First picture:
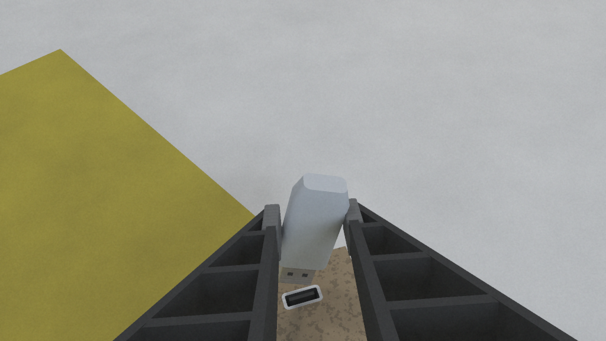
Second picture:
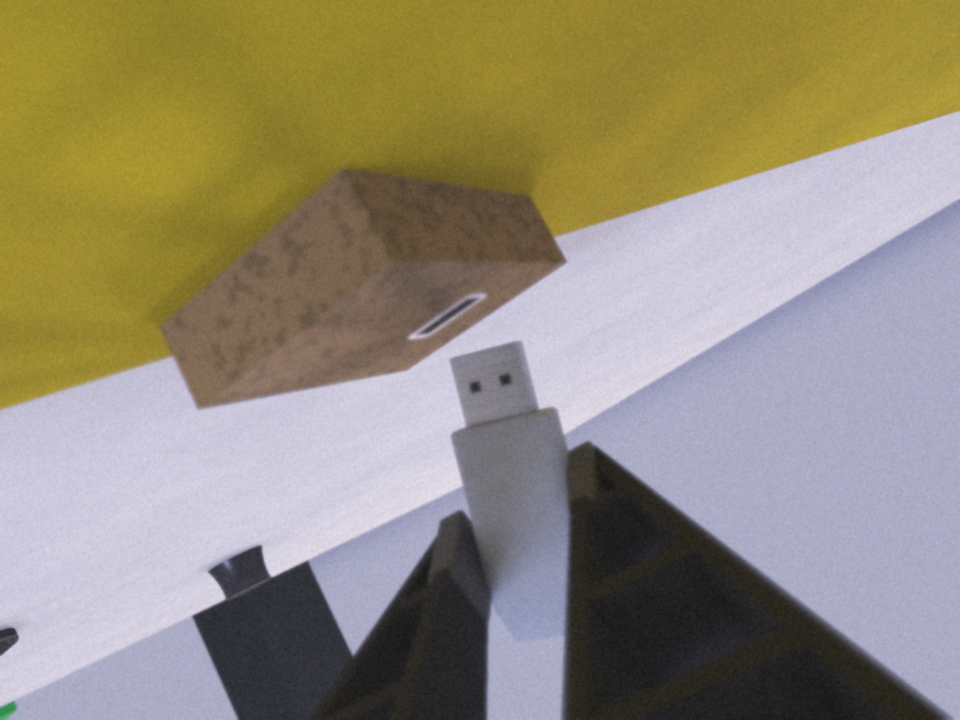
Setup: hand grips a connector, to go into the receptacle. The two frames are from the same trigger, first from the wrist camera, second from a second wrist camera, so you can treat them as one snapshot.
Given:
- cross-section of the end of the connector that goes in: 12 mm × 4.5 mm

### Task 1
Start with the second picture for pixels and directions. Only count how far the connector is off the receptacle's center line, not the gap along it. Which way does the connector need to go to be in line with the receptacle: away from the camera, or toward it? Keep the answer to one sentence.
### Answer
It needs to go toward the camera.
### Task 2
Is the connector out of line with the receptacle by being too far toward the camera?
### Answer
No
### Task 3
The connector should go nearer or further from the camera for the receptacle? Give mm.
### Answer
Nearer, 2.4 mm.
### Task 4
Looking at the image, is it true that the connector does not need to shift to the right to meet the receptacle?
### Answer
Yes
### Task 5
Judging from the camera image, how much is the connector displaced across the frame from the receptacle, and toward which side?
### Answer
3.0 mm toward the right
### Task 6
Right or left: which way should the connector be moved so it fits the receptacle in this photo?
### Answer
left
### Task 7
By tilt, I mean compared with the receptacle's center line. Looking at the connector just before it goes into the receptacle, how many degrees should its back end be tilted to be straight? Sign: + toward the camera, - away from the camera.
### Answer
+8.0°
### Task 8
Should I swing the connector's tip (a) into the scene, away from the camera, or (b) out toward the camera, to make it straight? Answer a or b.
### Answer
a
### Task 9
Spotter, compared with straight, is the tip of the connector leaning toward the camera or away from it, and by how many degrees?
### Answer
Toward the camera, 8.0°
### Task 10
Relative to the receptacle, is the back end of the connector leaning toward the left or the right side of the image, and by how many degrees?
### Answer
Toward the left side, 13.8 degrees
